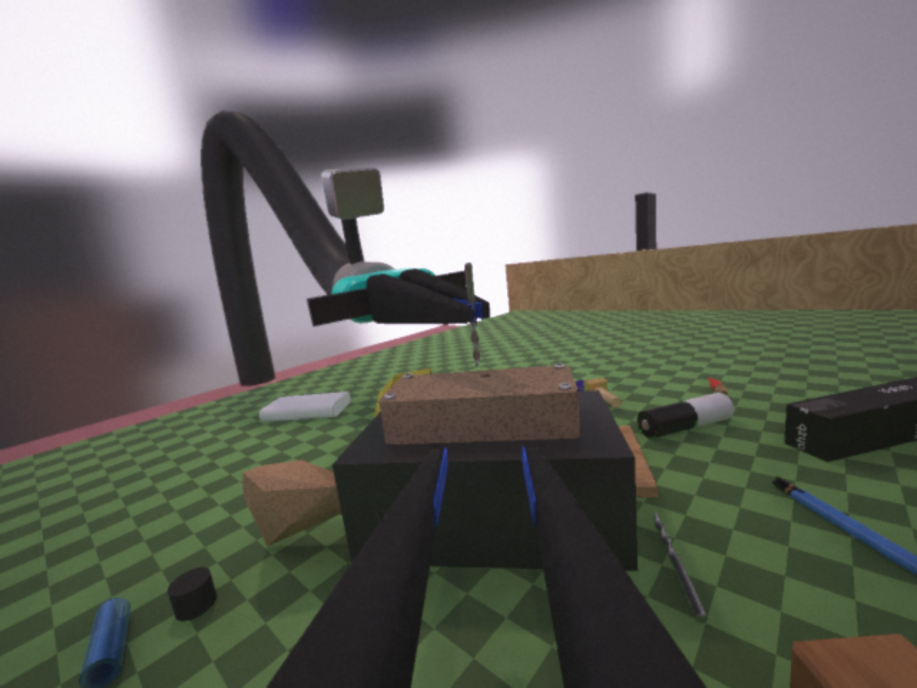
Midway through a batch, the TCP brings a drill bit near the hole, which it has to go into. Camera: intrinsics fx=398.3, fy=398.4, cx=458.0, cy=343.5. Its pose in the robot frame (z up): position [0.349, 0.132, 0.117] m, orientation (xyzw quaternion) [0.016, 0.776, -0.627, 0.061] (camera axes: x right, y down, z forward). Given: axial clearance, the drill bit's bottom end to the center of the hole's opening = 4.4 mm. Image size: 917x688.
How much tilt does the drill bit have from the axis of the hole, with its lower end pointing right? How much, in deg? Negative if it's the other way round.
-1
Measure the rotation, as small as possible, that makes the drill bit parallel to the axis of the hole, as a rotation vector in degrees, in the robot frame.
[15, 2, 0]
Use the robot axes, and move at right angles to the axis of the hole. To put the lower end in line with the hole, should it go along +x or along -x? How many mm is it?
4 mm -x
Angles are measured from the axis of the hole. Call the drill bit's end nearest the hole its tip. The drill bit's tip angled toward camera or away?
away
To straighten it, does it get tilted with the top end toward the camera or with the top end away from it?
Top away
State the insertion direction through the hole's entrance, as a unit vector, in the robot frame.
[0.00, 0.00, -1.00]
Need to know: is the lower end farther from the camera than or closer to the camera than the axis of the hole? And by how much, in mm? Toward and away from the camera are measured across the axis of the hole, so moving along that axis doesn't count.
Unclear from this view: somewhere between 7 mm farther and 19 mm farther. I'd look again from closer, or from another side.
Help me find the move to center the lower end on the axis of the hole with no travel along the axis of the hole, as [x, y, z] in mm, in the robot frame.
[-4.2, 8.2, 0.0]
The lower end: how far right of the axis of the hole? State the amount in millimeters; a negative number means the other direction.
-4
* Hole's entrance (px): [485, 375]
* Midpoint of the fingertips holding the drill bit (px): [477, 312]
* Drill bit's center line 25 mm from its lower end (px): [473, 326]
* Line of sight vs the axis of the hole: 73 degrees
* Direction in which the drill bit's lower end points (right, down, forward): [0.10, 0.89, 0.45]
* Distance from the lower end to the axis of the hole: 9 mm
